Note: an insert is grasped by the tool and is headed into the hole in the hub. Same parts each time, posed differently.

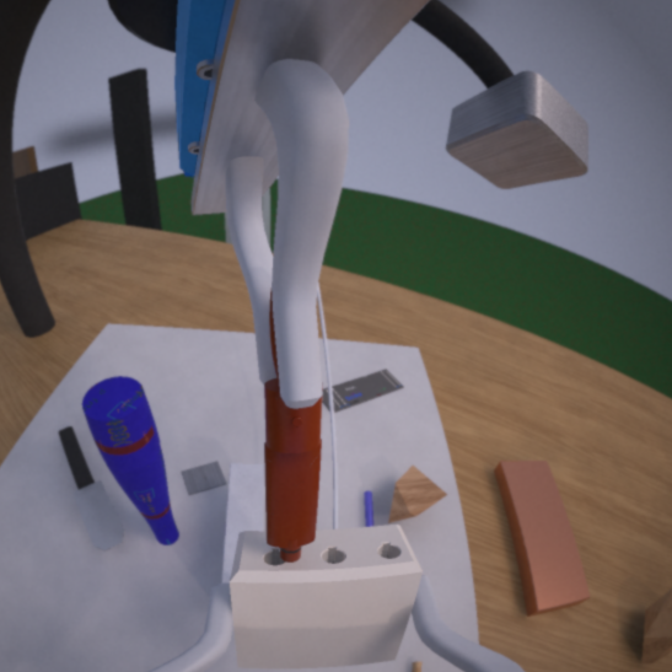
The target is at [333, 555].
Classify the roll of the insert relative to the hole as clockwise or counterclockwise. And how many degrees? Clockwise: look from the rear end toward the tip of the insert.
6.4° counterclockwise
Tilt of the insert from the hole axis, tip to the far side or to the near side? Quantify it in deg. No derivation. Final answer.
8.0° to the far side
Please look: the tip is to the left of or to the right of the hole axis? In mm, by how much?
12 mm left
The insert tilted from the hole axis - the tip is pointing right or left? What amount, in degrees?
1.2° left
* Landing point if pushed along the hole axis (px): [290, 557]
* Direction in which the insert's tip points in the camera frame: [0.05, 0.96, 0.29]

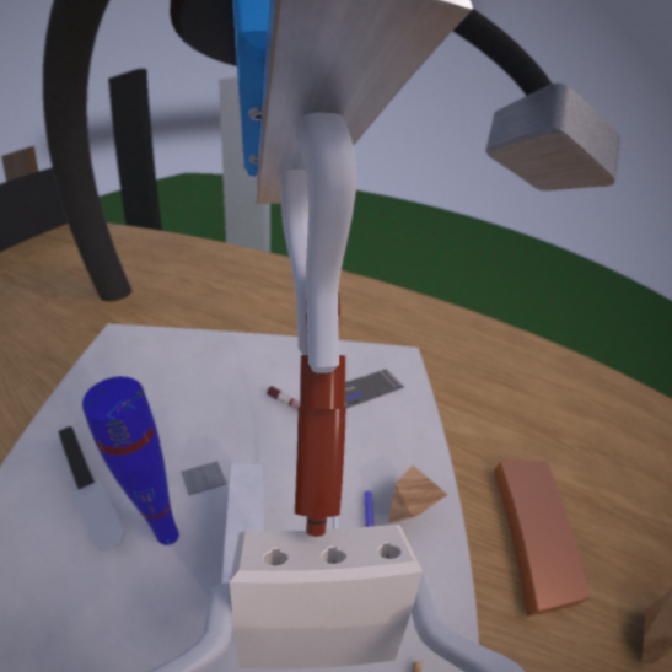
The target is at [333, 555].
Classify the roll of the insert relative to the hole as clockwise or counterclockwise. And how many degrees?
5.7° clockwise
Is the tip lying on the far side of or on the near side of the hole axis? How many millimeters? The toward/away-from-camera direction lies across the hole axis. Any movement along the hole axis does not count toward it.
7 mm to the far side
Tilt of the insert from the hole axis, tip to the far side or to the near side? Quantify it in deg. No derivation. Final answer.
9.5° to the near side
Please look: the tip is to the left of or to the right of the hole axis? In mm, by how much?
6 mm left
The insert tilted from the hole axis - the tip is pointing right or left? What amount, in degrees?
0.9° left
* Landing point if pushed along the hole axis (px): [315, 541]
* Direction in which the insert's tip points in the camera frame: [-0.01, 1.00, -0.01]

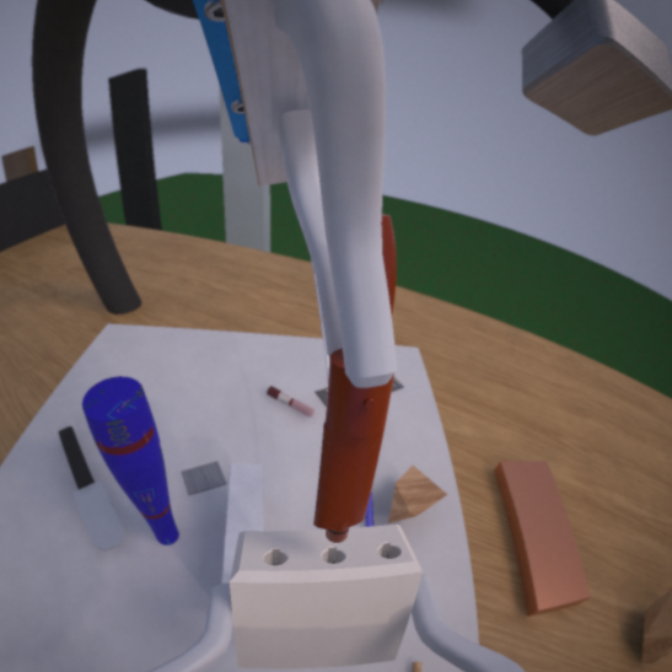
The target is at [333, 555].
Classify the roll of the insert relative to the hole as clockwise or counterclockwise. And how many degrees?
7.5° counterclockwise
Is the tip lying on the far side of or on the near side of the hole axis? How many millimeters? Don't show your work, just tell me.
3 mm to the near side
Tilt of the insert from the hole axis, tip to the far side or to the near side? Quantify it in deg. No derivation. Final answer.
17.9° to the far side
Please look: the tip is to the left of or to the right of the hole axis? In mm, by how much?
0 mm
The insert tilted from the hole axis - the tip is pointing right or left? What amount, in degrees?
4.0° left
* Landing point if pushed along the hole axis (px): [333, 561]
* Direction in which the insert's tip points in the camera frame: [0.05, 0.89, 0.45]

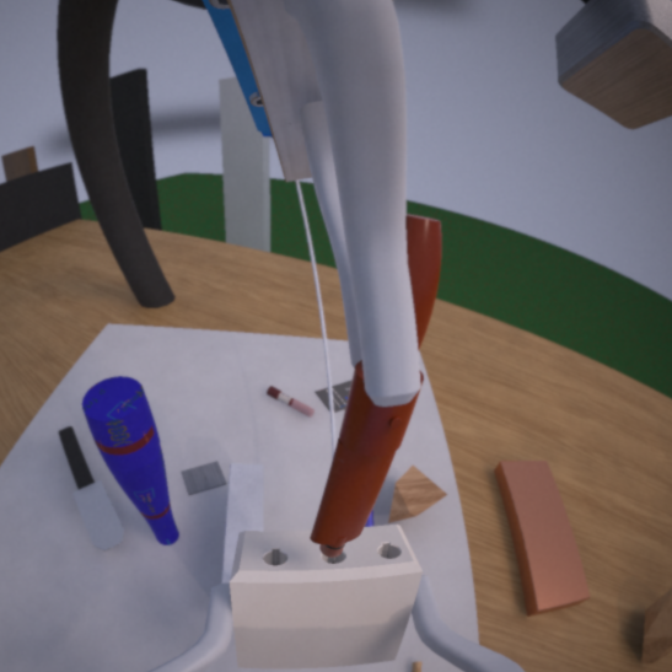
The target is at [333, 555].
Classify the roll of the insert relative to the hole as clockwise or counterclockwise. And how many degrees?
13.1° counterclockwise
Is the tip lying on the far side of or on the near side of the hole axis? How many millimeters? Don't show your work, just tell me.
8 mm to the near side
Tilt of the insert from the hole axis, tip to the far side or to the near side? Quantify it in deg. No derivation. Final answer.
18.8° to the far side
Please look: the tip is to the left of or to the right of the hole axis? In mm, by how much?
1 mm left
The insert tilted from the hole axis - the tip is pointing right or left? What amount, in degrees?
9.8° left
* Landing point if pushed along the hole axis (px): [328, 573]
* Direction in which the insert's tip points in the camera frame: [-0.04, 0.87, 0.49]

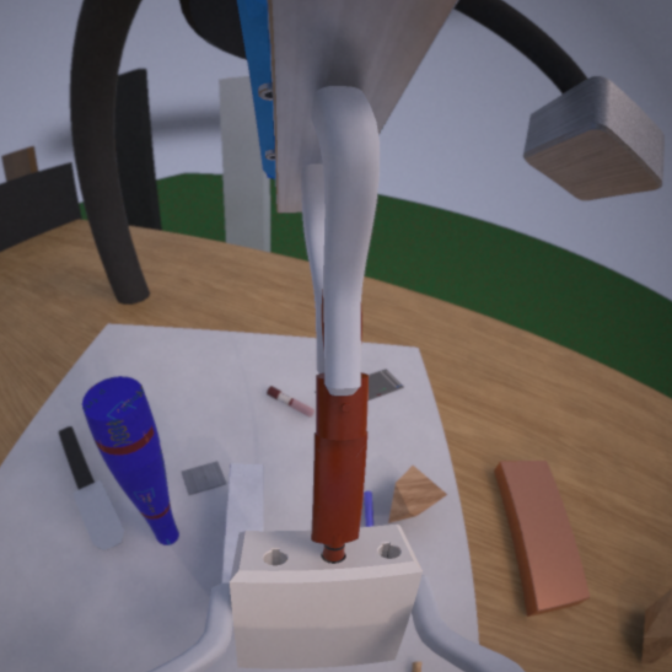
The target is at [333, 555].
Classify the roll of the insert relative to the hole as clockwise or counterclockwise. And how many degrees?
0.0°
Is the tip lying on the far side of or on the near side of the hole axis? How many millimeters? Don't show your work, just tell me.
0 mm
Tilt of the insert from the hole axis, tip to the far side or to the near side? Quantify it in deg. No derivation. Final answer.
0.0°
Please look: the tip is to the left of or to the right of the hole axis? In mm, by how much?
0 mm
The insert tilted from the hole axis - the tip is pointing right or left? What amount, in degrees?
0.0°
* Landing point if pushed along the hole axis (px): [333, 555]
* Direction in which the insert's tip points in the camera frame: [0.04, 0.99, 0.15]
